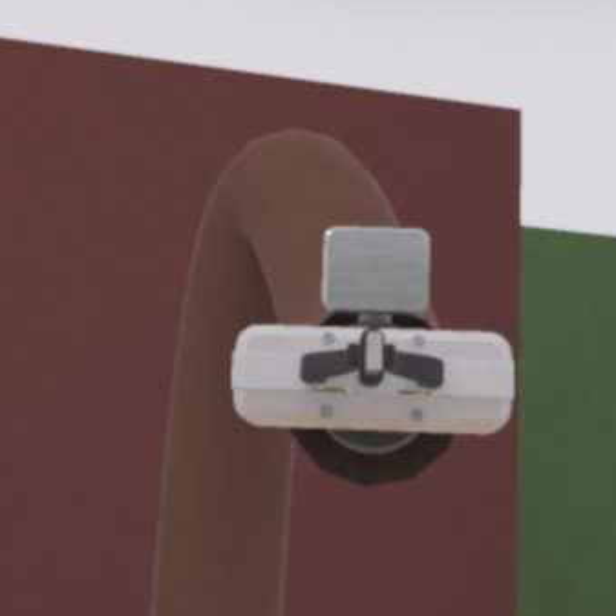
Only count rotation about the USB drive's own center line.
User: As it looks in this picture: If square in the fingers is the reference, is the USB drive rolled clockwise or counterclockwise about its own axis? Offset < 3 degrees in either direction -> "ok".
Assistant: ok
